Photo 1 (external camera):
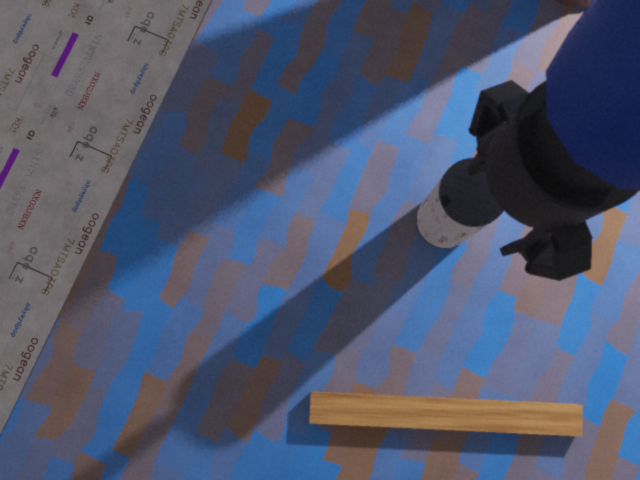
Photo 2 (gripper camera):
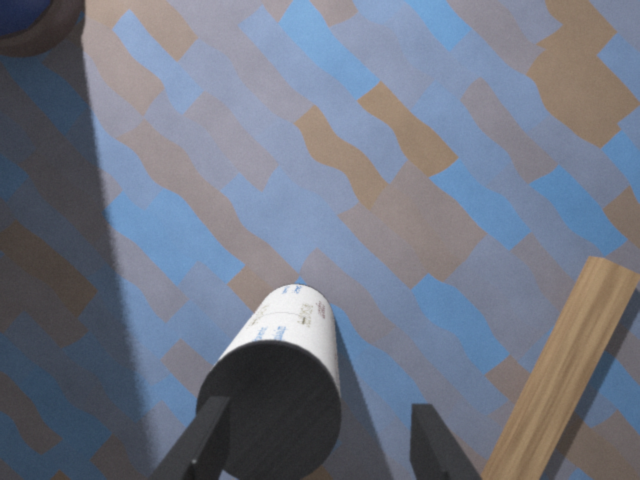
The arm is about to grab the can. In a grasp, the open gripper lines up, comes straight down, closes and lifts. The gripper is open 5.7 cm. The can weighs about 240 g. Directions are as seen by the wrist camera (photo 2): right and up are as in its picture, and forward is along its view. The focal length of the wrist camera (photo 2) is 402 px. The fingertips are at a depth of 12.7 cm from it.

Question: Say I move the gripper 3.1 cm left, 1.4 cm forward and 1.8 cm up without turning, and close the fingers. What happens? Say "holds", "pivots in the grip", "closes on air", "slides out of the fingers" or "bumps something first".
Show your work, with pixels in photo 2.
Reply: Open fingertips: [151, 356] and [312, 362]
Their height above the table: 13.7 cm
Way in: clear.
Between the pads: nothing. They close 0.3 cm short of it.
Answer: closes on air
